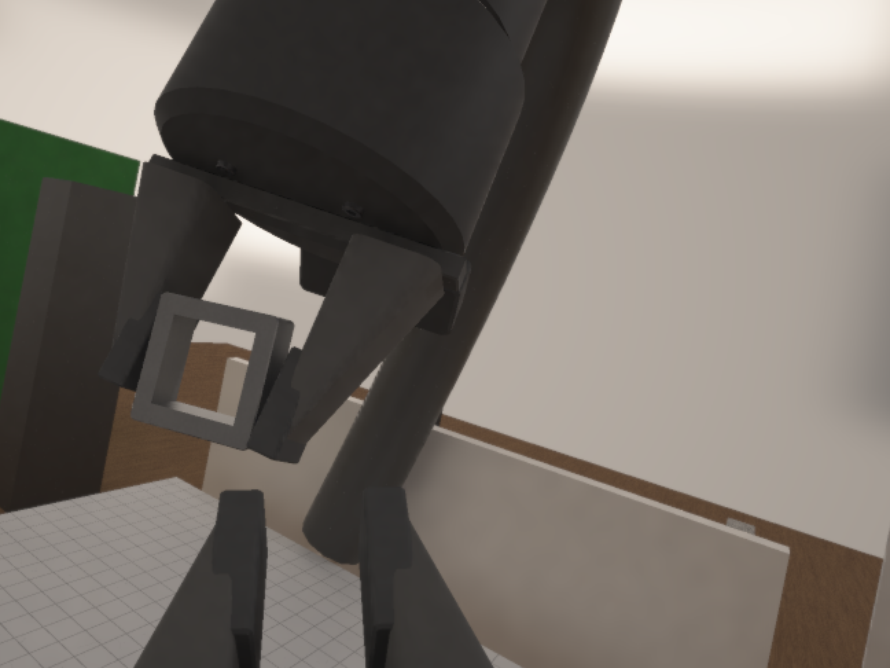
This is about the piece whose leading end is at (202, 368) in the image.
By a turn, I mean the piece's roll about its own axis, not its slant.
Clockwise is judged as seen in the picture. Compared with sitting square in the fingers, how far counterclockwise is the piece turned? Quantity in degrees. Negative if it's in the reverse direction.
+8.6
